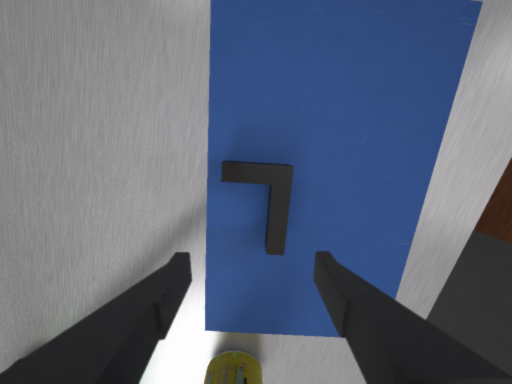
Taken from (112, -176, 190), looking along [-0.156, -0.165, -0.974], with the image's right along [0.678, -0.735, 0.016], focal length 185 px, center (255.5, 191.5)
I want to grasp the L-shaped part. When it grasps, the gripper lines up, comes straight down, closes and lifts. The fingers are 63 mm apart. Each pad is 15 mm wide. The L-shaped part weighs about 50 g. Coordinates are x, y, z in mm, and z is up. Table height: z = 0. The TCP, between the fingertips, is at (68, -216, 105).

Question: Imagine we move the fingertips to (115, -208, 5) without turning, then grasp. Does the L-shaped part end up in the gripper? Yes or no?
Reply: No

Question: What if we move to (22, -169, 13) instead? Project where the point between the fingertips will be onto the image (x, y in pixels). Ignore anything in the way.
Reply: (187, 212)

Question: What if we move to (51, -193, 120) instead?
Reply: (186, 282)

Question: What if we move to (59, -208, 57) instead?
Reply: (237, 229)

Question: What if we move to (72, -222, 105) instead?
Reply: (265, 268)

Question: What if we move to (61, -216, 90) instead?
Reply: (245, 258)

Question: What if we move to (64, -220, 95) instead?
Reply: (252, 264)

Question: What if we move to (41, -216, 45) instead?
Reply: (231, 243)

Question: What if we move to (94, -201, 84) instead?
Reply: (263, 201)
